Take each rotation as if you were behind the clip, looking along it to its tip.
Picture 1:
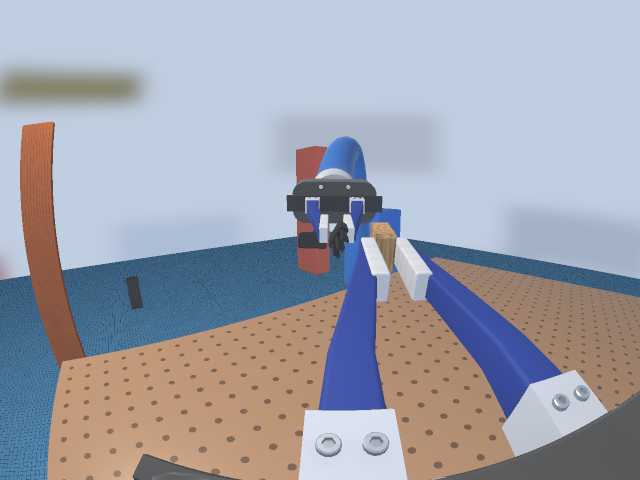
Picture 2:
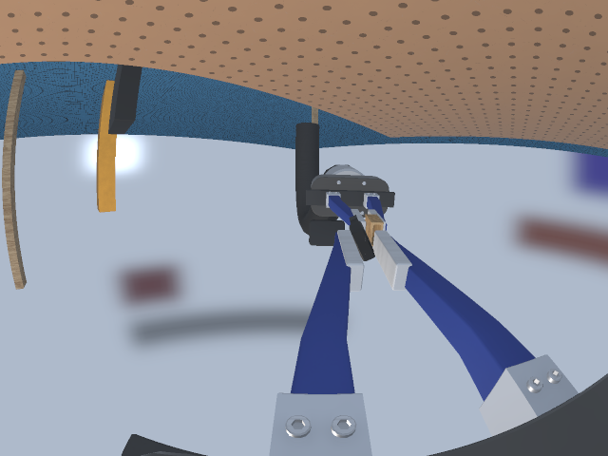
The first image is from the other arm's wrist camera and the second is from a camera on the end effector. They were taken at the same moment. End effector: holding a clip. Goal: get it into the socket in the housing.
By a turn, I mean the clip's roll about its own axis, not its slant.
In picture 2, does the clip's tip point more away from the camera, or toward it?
away
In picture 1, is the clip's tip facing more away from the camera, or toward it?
toward
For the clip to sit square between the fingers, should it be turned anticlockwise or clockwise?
clockwise
